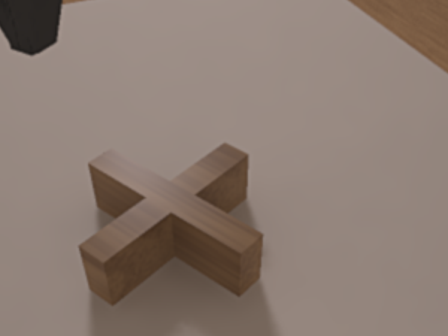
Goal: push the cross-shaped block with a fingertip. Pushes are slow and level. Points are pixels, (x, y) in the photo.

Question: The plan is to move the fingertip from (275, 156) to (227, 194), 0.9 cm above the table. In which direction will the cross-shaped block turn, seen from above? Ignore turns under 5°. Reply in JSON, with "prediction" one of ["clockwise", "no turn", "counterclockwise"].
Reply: {"prediction": "no turn"}
